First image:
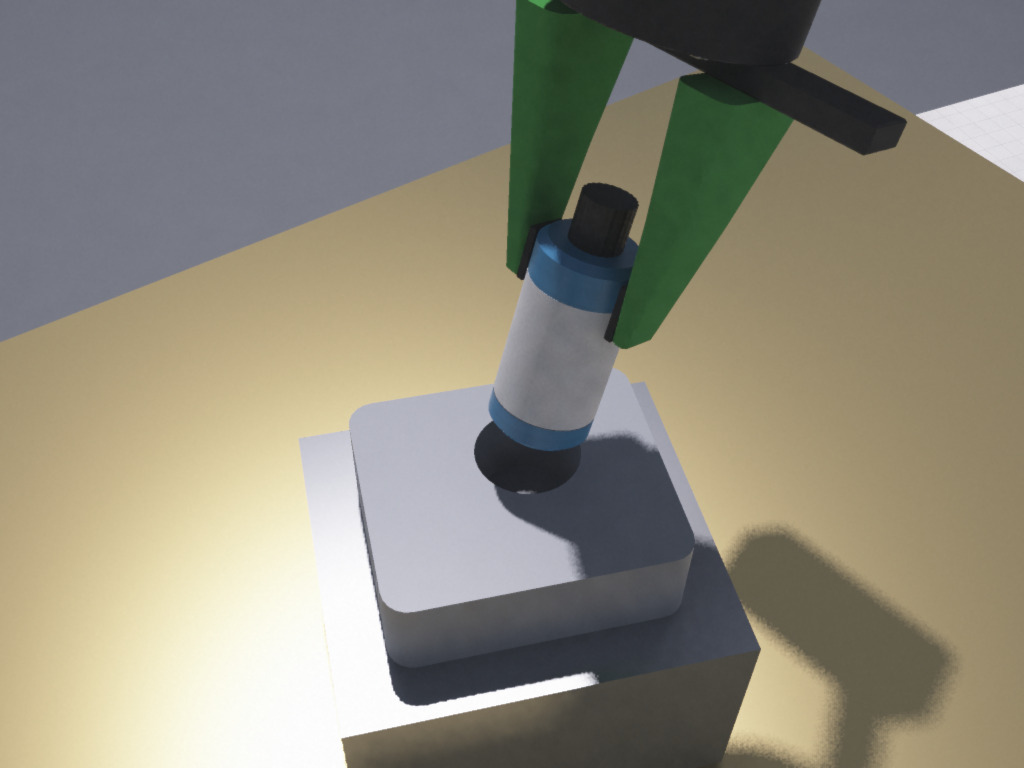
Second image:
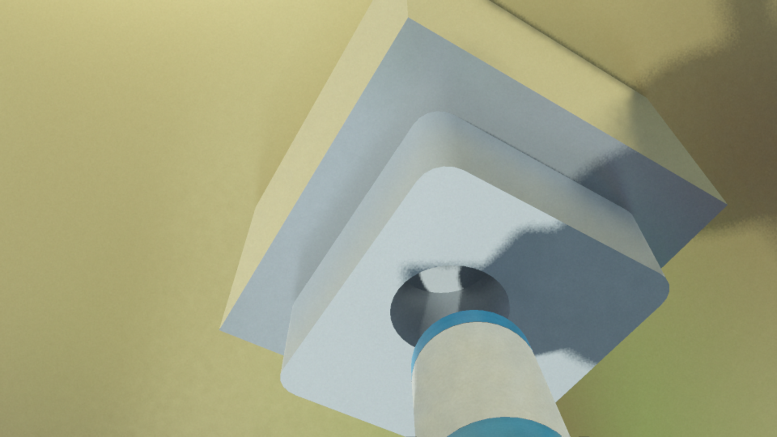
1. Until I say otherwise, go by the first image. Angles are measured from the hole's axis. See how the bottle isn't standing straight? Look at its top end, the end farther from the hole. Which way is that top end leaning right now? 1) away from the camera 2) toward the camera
1
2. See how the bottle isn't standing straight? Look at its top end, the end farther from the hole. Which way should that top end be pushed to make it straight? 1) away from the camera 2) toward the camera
2
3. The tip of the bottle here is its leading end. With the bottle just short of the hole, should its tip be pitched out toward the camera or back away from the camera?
Back away from the camera
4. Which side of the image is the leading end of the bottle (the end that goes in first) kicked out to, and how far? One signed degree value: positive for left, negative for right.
12°
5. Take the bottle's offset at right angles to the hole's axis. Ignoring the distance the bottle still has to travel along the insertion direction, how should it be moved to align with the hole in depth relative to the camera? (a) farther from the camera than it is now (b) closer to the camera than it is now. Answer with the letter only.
a
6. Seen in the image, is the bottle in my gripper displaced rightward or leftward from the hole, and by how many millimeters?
Rightward, 2.1 mm
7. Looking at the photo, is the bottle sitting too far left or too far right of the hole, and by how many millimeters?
Too far right, 2.1 mm
